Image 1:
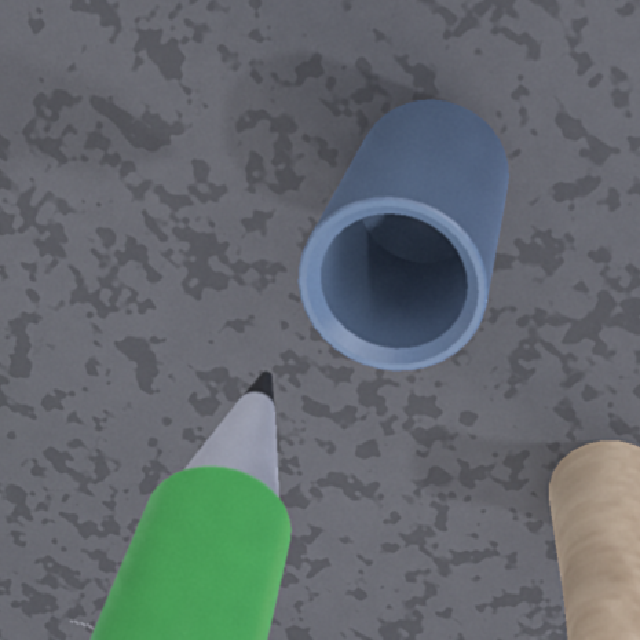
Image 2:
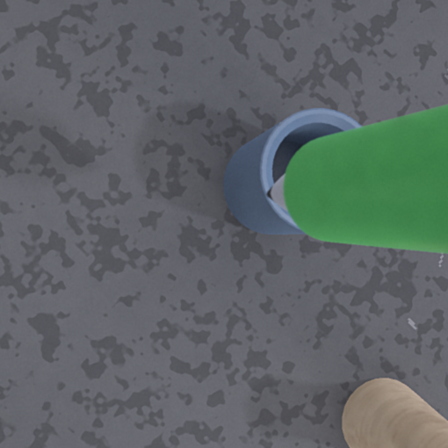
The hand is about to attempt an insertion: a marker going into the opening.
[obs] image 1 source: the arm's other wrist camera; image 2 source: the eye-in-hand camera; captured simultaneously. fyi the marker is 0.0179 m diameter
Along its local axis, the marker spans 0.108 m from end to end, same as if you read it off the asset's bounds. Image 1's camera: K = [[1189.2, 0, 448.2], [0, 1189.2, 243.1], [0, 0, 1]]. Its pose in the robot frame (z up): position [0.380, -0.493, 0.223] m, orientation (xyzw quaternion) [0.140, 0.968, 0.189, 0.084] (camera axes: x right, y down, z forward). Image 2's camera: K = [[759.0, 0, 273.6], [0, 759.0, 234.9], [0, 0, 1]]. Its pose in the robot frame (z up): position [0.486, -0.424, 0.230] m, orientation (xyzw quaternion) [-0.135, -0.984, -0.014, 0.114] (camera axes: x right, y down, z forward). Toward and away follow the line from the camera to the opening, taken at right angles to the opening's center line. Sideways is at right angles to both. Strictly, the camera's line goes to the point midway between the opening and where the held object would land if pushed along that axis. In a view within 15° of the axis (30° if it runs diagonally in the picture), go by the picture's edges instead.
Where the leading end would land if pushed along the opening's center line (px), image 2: (254, 198)

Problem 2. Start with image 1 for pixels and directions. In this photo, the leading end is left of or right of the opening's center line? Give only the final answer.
Left

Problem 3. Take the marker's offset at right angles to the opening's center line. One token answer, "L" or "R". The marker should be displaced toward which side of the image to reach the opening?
R
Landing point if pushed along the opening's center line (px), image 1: (292, 324)

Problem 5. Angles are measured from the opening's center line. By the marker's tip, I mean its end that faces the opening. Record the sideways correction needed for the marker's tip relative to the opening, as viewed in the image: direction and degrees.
Right, 5°

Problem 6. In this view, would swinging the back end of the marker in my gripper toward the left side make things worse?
No
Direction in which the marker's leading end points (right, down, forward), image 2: [-0.30, -0.03, 0.95]
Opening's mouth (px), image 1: (391, 287)
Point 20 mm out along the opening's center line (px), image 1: (370, 346)

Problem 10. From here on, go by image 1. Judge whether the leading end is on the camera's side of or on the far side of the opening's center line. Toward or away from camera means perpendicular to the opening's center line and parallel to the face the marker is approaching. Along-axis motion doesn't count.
Far side

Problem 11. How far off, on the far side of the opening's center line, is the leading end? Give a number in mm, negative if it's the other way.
13.2
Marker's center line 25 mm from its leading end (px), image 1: (234, 475)
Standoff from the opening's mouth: 17.3 mm
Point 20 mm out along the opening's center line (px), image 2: (348, 162)
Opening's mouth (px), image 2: (321, 170)
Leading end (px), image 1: (266, 376)
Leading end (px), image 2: (270, 193)
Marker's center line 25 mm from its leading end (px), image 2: (311, 190)

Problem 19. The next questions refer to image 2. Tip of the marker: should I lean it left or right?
Right.

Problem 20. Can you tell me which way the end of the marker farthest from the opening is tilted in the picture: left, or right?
Right

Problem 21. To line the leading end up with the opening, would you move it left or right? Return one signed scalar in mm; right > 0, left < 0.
16.7

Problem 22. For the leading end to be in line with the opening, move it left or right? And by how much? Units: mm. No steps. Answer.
16.7 mm right
